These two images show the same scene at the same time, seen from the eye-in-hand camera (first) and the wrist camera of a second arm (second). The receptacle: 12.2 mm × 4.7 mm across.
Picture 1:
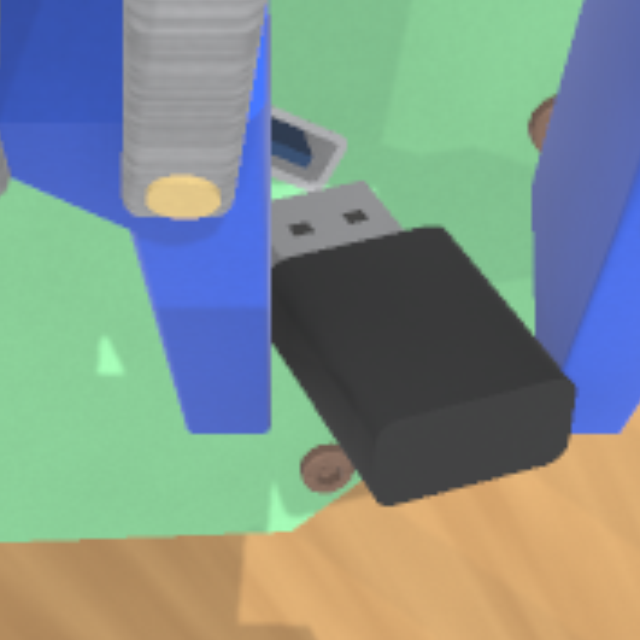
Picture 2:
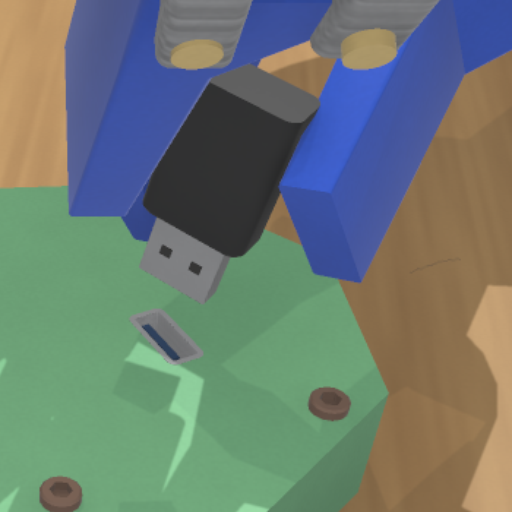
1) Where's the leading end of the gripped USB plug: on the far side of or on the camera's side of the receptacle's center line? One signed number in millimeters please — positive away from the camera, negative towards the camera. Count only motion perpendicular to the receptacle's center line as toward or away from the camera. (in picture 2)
-0.6
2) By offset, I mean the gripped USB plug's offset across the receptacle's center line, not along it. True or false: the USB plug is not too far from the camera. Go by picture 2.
True
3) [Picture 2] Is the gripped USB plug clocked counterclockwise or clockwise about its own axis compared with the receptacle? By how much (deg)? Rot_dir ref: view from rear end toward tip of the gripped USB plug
counterclockwise, 29°
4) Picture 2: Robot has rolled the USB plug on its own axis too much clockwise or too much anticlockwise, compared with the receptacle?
anticlockwise
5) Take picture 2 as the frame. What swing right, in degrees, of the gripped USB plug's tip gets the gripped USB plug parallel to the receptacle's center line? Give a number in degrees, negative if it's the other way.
10
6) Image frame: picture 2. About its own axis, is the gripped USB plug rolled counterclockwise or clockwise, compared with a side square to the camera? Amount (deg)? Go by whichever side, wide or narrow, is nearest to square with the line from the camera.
clockwise, 16°
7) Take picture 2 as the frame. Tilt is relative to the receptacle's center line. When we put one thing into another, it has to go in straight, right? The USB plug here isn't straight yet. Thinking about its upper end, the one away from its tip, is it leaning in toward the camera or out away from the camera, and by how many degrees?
In toward the camera, 4 degrees.
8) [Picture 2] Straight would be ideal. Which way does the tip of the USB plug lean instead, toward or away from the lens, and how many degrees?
Away from the lens, 4°
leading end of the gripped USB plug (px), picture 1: [304, 213]
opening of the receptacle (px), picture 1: [273, 142]
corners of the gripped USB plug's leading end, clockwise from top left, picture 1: [243, 204], [364, 178], [362, 220], [244, 247]
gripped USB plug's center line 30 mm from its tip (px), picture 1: [441, 397]
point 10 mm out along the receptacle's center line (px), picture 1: [293, 198]
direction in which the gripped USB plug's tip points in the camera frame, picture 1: [-0.36, -0.68, 0.64]
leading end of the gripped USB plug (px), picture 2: [176, 280]
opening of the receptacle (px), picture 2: [165, 336]
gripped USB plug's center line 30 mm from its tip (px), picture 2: [239, 123]
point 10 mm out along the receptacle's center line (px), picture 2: [172, 287]
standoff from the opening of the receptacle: 12.0 mm
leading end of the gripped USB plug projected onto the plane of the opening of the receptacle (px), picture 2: [168, 338]
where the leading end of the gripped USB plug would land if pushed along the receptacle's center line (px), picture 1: [280, 145]
